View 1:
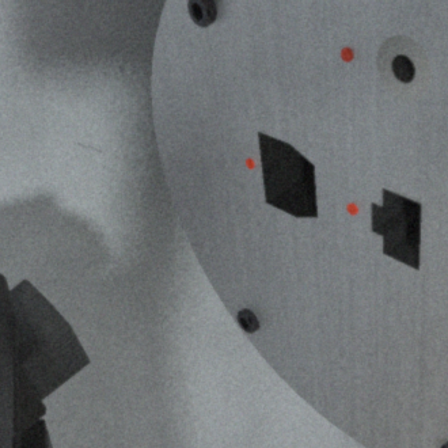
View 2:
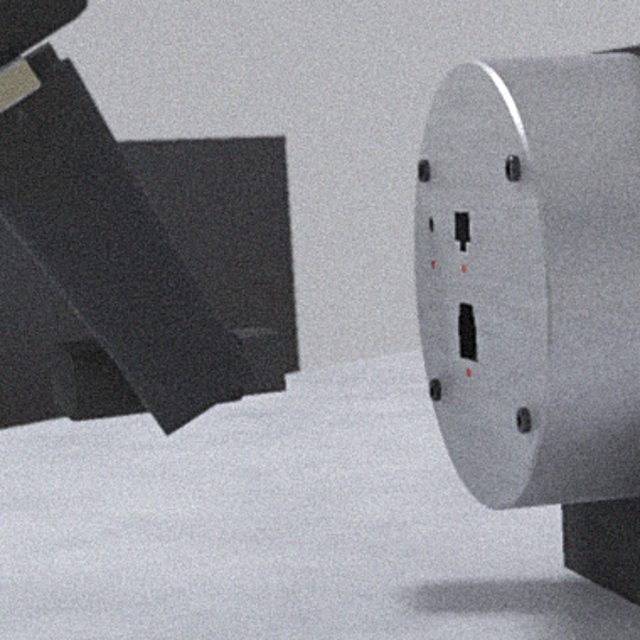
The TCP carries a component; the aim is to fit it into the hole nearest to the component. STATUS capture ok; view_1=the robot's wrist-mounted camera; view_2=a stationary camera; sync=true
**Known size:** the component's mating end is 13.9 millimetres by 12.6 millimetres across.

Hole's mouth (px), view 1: [288, 179]
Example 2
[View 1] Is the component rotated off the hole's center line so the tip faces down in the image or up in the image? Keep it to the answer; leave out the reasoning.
Up
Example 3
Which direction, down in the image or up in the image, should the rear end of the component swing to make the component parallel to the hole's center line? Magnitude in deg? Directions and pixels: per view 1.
Up, 6.7°
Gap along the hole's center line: 46.1 mm
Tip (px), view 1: [60, 323]
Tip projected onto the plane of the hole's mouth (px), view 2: [471, 342]
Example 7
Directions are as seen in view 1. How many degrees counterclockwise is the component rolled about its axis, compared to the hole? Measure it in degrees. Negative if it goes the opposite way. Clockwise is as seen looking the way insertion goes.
-6.3
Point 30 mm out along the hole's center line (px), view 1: [145, 267]
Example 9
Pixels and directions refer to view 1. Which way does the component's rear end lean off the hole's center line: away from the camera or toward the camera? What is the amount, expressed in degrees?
Away, 7.2°
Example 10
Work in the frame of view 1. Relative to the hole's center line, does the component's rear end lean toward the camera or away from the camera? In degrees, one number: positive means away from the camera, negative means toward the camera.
7.2
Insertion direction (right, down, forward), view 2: [0.96, -0.10, 0.27]
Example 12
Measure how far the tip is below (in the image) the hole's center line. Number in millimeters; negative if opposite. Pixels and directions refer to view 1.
0.7
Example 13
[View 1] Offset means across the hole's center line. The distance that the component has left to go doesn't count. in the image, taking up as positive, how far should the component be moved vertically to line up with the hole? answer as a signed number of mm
+0.7 mm
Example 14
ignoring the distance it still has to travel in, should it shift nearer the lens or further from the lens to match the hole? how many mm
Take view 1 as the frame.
nearer the lens, 3.6 mm
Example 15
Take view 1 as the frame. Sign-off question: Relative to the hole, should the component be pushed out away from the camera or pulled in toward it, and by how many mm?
In toward the camera, 3.6 mm
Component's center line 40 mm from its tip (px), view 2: [100, 378]
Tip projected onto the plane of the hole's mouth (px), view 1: [280, 189]
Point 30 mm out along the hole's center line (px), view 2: [340, 341]
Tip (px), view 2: [273, 357]
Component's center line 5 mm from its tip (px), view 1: [36, 342]
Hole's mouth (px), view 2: [467, 331]
